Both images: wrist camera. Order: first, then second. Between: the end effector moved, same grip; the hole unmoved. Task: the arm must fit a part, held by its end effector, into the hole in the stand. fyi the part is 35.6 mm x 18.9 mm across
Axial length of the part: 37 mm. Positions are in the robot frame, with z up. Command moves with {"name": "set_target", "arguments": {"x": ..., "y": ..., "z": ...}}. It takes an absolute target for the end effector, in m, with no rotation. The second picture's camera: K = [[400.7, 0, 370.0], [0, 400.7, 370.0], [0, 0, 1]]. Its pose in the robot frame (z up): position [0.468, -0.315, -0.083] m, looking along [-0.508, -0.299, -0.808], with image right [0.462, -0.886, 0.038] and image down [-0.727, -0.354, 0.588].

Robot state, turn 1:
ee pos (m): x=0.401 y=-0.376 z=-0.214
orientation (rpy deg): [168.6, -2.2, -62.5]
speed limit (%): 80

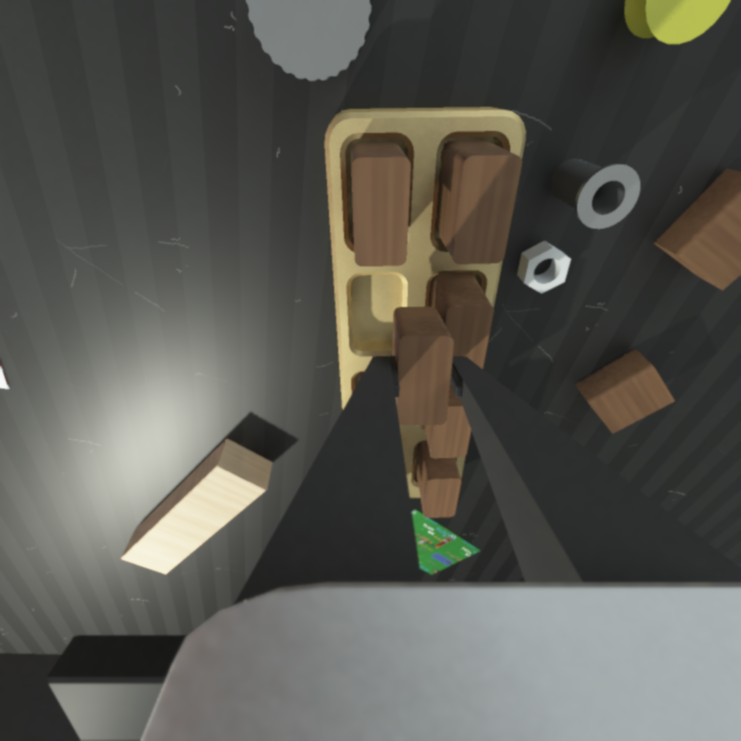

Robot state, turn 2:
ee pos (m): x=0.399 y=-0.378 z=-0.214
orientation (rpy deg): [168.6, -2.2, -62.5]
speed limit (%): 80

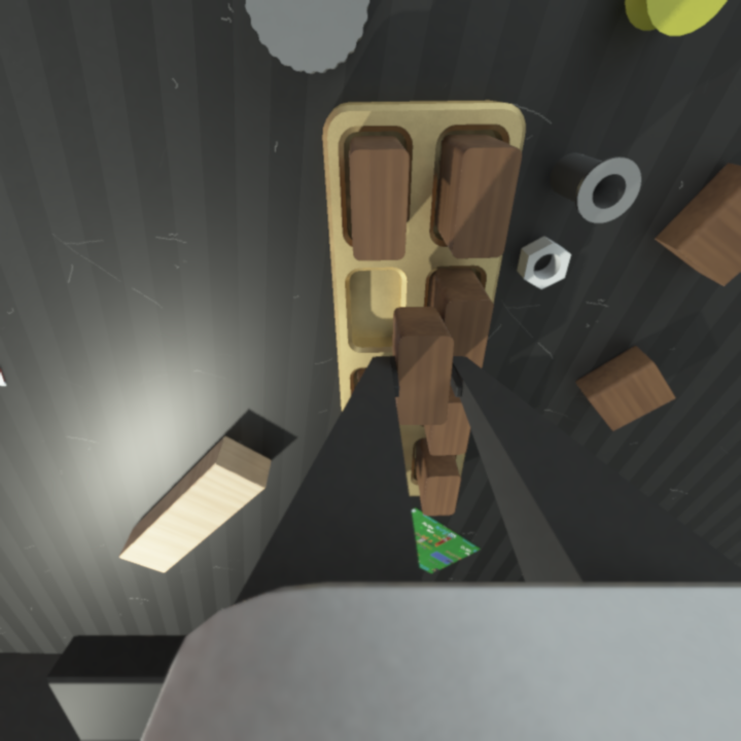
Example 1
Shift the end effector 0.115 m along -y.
{"name": "set_target", "arguments": {"x": 0.399, "y": -0.493, "z": -0.214}}

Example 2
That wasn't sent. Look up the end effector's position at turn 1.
x=0.401 y=-0.376 z=-0.214

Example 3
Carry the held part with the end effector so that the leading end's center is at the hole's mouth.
{"name": "set_target", "arguments": {"x": 0.398, "y": -0.360, "z": -0.231}}
